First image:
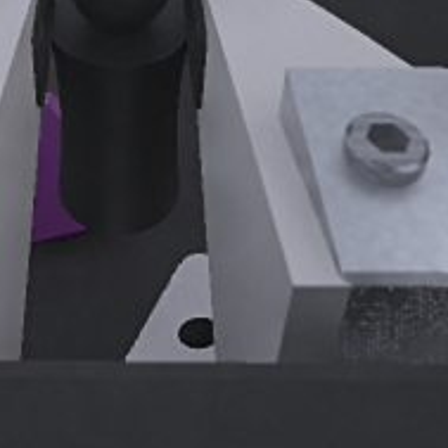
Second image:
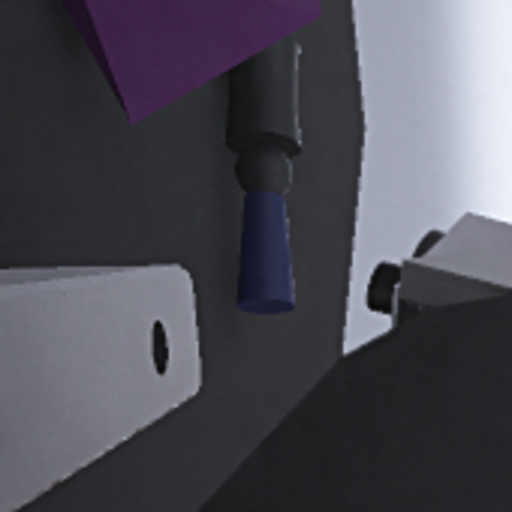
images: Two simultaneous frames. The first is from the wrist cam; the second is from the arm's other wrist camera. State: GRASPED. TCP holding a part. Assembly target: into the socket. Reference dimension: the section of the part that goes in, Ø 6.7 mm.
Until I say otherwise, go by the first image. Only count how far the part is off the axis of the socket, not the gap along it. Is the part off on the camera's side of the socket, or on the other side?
the camera's side
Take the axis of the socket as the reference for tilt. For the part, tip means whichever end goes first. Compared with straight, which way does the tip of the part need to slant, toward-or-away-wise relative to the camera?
Toward the camera
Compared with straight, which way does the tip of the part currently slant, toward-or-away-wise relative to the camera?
Away from the camera
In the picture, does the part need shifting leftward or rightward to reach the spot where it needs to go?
It needs shifting rightward.
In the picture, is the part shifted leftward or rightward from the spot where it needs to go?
It's shifted leftward.
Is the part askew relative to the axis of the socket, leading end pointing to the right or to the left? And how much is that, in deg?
7° left
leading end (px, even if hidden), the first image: x=118, y=207
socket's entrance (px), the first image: x=199, y=332
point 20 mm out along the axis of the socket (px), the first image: x=184, y=223
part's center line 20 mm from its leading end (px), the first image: x=119, y=112
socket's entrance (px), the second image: x=160, y=348
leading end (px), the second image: x=376, y=285
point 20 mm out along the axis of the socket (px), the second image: x=335, y=340
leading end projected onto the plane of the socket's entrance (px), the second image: x=138, y=291
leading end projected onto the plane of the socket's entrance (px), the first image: x=141, y=351
